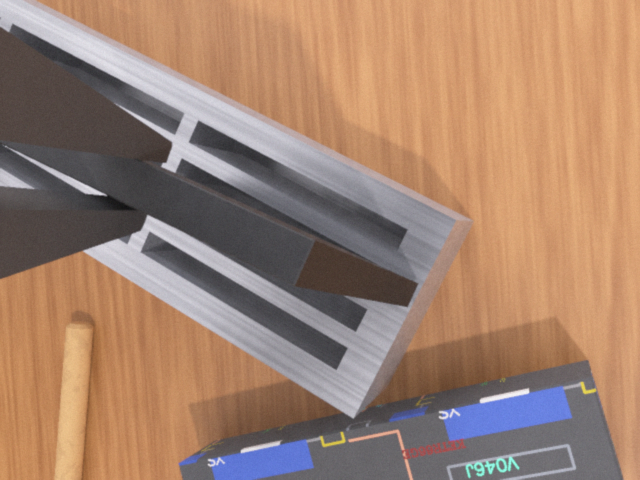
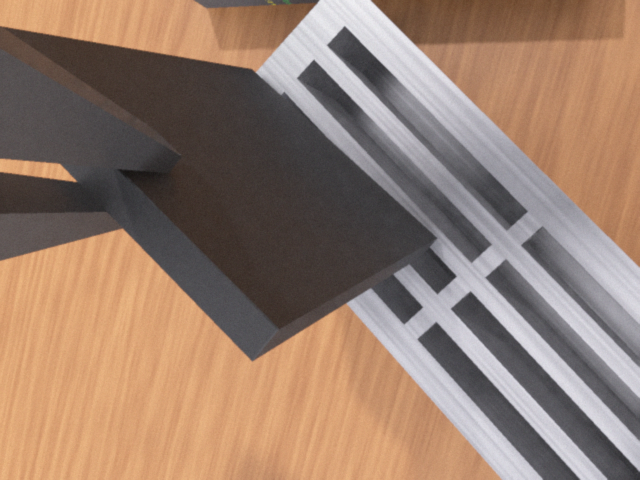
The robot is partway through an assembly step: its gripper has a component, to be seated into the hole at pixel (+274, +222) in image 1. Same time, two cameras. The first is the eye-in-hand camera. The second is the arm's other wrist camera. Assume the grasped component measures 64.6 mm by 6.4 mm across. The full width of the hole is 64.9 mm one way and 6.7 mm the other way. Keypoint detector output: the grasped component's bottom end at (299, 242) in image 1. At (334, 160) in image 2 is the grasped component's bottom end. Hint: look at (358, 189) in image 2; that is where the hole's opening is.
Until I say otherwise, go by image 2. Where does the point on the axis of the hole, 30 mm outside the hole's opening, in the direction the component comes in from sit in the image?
(320, 183)

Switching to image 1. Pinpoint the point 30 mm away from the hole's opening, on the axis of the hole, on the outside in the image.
(222, 221)

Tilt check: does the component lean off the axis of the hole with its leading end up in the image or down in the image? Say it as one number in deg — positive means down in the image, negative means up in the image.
8

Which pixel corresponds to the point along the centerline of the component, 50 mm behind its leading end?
(215, 210)

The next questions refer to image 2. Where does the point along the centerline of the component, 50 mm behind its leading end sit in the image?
(233, 170)

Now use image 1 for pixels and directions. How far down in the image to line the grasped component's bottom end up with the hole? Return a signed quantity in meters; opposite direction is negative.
-0.0053

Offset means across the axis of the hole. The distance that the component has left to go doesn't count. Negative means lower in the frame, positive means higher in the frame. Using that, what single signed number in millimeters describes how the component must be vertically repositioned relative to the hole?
+5.3 mm

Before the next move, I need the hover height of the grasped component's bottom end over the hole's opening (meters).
0.0023 m

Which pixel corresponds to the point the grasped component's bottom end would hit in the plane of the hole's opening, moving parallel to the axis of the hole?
(302, 242)

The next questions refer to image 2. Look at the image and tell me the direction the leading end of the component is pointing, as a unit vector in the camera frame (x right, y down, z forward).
[0.39, -0.15, 0.91]

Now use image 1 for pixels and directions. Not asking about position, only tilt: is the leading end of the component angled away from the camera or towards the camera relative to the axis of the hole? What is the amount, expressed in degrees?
away, 2°

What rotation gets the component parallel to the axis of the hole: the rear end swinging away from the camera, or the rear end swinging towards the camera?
away

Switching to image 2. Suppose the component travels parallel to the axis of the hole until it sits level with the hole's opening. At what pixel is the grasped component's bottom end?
(337, 161)

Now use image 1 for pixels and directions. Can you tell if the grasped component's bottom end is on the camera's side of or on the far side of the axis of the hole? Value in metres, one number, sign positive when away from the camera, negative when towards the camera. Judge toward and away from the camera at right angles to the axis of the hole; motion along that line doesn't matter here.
-0.0076

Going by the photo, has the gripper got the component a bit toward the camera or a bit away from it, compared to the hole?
A bit toward the camera, 7.6 mm.

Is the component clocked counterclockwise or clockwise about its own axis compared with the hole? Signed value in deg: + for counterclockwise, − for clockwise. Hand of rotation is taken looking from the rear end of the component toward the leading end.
4

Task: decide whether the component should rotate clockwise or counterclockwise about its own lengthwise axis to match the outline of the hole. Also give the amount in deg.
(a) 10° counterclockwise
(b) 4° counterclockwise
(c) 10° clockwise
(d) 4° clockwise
d

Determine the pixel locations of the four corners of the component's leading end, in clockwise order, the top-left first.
(201, 184), (418, 283), (407, 307), (191, 205)
